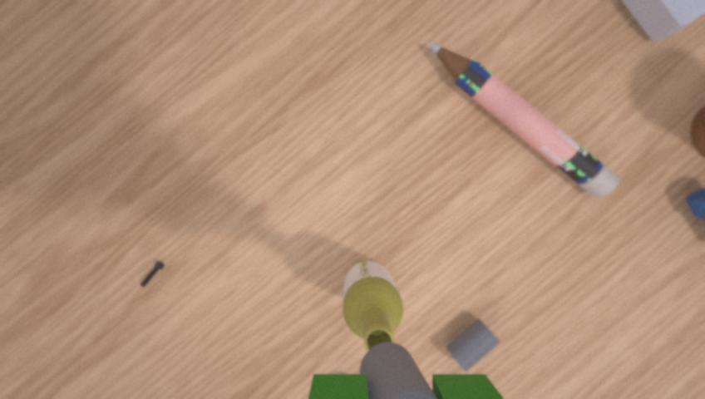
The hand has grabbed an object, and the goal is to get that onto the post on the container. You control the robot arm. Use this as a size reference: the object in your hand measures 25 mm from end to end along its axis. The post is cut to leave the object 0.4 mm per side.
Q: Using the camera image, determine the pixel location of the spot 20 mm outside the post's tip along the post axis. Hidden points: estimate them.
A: (385, 373)

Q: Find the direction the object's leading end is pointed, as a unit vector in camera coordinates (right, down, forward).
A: [-0.11, 0.00, 0.99]

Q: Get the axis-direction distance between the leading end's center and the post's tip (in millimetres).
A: 17

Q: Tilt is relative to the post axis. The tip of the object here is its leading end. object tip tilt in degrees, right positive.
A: -6.1

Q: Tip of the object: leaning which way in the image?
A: Left

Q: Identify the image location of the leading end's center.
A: (387, 369)

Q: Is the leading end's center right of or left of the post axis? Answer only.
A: right

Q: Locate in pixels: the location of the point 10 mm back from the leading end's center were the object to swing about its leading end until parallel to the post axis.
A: (391, 389)

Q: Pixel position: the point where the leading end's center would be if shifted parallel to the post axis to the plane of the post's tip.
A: (381, 343)

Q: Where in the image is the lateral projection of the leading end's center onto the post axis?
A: (384, 368)

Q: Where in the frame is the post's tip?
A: (379, 342)

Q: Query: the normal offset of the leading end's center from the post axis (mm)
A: 1
